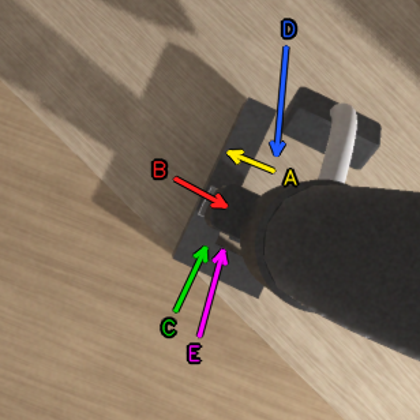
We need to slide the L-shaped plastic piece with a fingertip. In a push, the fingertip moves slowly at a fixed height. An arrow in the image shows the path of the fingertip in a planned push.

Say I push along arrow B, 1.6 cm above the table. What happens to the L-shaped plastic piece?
It slides along with almost no turn.
